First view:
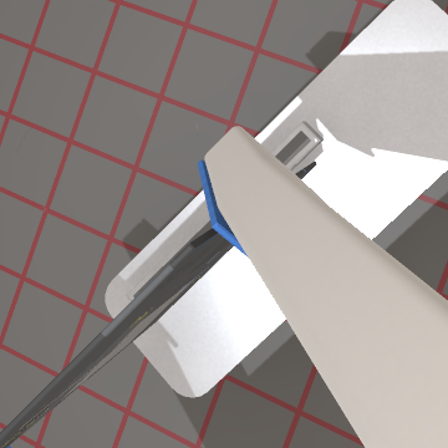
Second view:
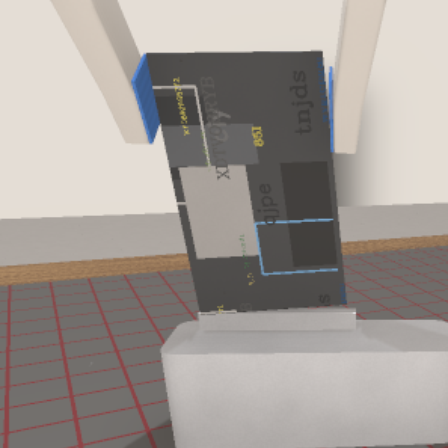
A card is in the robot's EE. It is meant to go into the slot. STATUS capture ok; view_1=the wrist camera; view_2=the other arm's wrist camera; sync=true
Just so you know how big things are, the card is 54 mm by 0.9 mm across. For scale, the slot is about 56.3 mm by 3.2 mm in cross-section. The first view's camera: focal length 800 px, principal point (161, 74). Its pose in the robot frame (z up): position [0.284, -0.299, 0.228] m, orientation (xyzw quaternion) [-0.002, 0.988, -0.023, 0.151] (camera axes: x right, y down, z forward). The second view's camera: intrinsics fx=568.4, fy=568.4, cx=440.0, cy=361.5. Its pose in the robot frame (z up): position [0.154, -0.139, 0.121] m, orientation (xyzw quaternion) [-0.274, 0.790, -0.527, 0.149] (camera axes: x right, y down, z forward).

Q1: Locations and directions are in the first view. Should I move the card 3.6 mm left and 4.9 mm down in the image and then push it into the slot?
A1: No. That move goes the wrong way. Swing the card's back end 3.1° right and 3.2° up in the image, pivoting on its tip. Move the card 3.6 mm left and 4.9 mm up in the image. Then push it straight in.
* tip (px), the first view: (232, 244)
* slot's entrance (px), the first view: (219, 220)
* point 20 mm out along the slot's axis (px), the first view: (197, 232)
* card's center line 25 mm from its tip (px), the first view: (198, 271)
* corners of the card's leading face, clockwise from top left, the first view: (157, 315), (310, 165), (313, 168), (160, 318)
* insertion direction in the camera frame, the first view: [0.30, 0.05, 0.95]
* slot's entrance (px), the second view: (279, 310)
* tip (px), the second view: (275, 309)
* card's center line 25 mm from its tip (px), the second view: (265, 243)
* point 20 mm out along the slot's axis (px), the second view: (276, 259)
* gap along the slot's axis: 2.3 mm
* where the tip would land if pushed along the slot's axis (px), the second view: (275, 315)
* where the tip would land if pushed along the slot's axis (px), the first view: (234, 242)

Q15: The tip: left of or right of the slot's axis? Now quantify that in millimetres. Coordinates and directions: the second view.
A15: 1.6 mm left
